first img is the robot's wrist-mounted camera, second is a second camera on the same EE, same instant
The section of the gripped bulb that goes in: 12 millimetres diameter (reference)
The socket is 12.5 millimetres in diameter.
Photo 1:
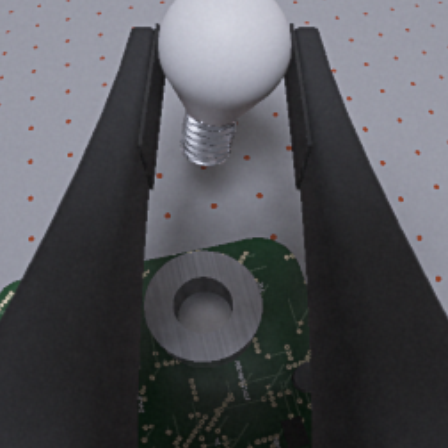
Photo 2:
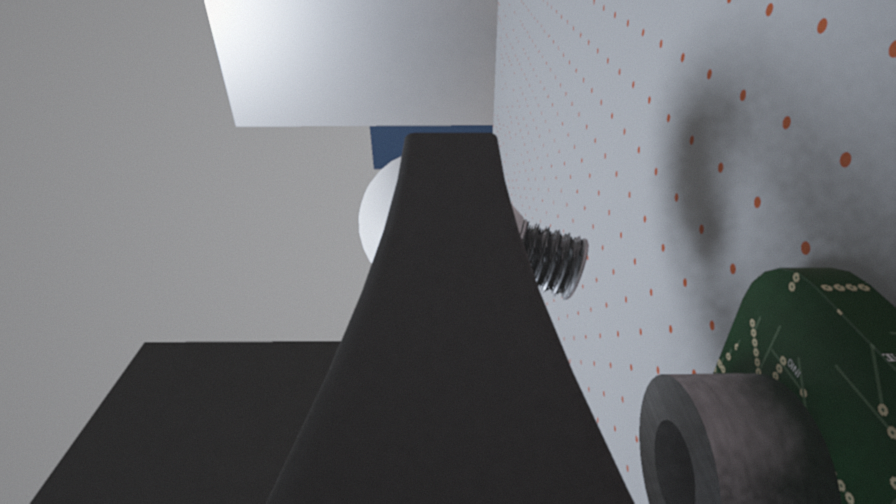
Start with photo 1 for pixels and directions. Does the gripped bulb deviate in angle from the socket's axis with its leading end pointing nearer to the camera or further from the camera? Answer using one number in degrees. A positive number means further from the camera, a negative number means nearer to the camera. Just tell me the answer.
-15
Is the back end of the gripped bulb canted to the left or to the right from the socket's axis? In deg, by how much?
11 degrees right
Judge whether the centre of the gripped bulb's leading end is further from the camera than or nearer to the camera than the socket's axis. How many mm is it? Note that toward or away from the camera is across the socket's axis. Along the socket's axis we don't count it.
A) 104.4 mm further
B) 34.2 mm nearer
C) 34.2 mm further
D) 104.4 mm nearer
C
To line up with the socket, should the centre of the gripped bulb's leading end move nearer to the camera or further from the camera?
Nearer
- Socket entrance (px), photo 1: (202, 304)
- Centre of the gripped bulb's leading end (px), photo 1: (204, 149)
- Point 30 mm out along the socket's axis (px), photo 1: (194, 257)
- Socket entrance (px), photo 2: (673, 469)
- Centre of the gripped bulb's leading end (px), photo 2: (577, 269)
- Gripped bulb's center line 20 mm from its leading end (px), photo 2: (470, 235)
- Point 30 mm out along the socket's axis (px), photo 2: (446, 470)
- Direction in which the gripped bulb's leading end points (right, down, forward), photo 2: [0.95, 0.31, -0.06]
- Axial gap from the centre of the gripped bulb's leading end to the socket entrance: 6.7 mm
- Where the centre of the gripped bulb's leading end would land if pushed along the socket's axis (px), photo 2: (615, 269)
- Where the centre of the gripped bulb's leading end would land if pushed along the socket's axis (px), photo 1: (205, 165)
